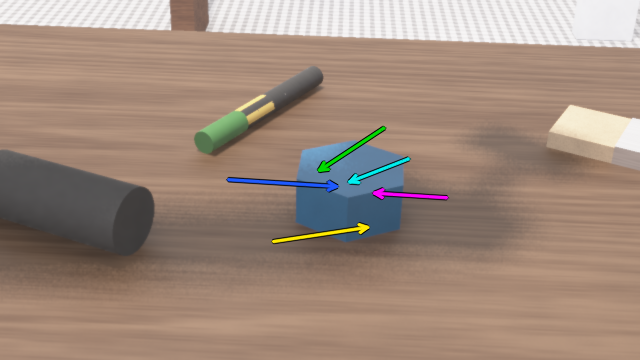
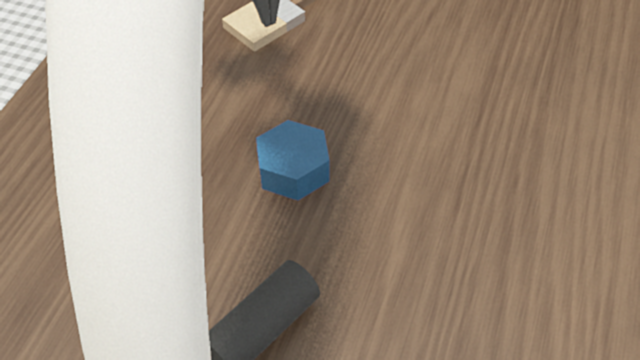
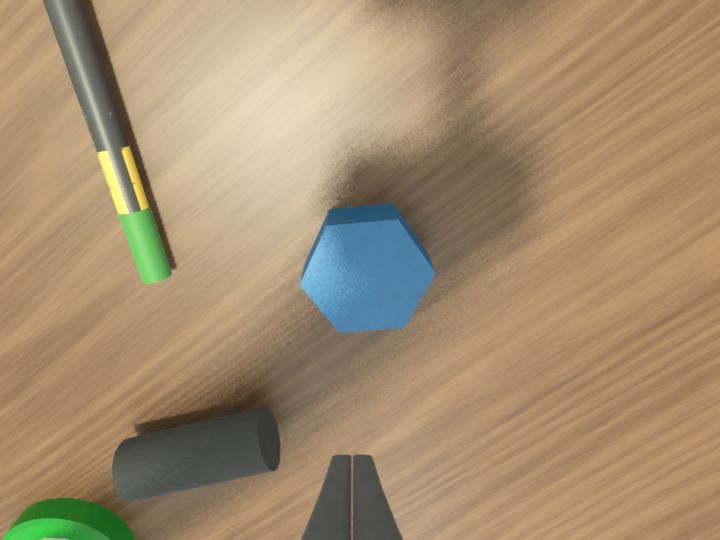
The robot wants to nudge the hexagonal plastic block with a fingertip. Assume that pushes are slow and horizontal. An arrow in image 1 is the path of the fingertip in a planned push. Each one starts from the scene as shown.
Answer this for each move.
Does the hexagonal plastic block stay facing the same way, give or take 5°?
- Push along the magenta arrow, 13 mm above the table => Yes
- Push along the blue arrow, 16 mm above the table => Yes
